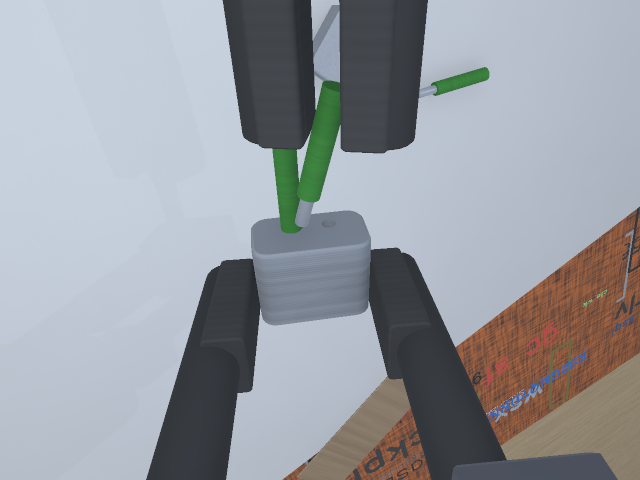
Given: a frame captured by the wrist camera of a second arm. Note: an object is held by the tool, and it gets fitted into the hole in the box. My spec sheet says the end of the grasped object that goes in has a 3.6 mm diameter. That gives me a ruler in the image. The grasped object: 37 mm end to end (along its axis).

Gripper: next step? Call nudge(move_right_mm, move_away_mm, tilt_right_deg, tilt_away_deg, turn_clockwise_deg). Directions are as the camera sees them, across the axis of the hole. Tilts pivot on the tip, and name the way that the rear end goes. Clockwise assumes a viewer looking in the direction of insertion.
nudge(7.4, 6.5, -15, 3, 0)
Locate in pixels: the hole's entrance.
[328, 223]
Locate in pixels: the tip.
[301, 223]
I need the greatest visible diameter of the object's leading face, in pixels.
14
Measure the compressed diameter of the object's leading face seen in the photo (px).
8
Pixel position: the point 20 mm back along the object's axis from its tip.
[318, 156]
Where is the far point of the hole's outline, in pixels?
[328, 219]
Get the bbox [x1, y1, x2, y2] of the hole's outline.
[321, 219, 336, 227]
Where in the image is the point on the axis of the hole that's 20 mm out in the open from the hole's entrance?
[326, 158]
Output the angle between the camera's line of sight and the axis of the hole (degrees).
56
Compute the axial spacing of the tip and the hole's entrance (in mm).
4.9
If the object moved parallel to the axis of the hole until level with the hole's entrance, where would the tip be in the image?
[302, 238]
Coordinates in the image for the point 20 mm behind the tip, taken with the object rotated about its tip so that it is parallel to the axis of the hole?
[296, 152]
